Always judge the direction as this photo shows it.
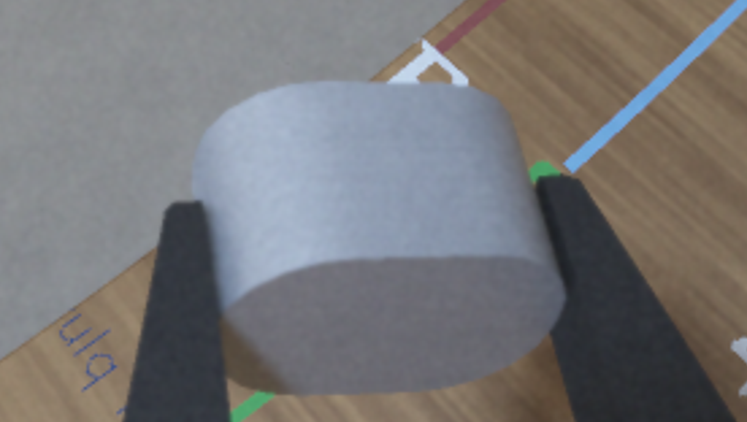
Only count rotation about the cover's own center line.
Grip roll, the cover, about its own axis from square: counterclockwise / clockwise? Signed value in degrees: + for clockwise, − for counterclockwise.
5.5

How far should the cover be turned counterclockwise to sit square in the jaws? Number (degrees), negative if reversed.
5.5

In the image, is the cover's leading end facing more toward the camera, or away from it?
Away
